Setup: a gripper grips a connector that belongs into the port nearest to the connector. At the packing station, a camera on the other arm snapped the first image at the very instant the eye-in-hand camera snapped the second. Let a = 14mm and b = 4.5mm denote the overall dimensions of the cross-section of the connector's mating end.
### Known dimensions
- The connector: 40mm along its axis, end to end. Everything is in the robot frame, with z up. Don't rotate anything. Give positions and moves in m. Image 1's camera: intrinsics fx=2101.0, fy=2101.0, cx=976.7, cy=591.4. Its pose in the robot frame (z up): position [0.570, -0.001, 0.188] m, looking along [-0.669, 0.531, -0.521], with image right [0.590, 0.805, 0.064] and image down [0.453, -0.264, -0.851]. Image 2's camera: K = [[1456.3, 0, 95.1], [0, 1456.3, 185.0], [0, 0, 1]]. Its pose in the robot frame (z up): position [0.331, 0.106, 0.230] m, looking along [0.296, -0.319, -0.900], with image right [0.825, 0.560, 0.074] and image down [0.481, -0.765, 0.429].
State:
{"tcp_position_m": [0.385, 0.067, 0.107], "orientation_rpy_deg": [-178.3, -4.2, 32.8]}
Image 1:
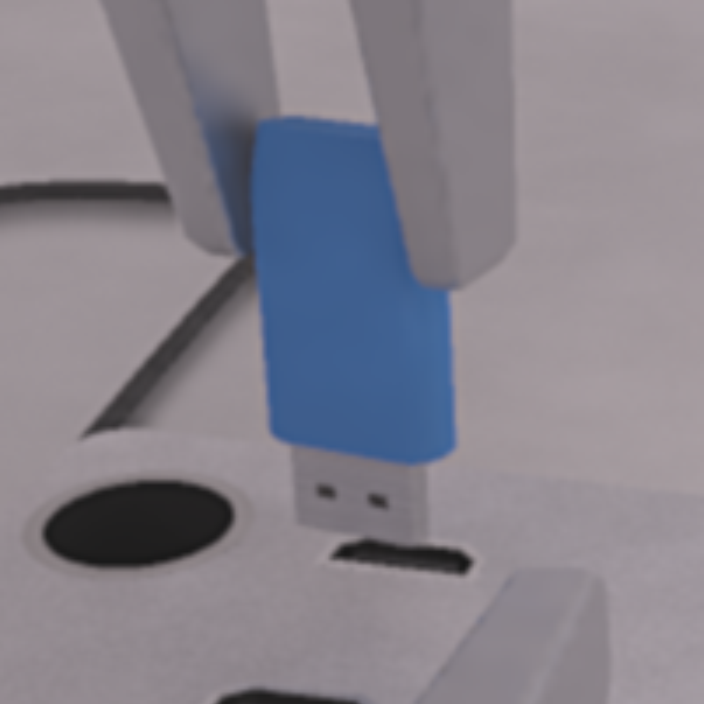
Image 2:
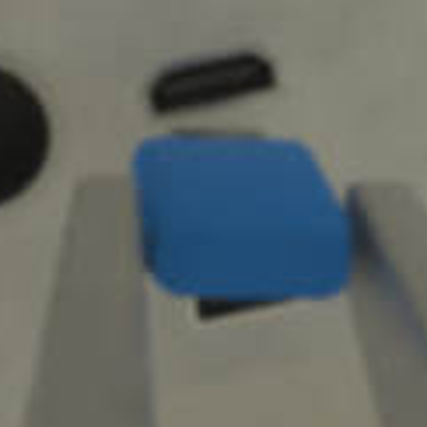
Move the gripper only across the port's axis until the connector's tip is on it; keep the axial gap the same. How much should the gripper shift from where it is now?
[-0.003, 0.005, 0.000]
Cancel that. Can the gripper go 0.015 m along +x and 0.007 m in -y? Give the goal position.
[0.400, 0.060, 0.107]
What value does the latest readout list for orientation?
[-178.3, -4.2, 32.8]
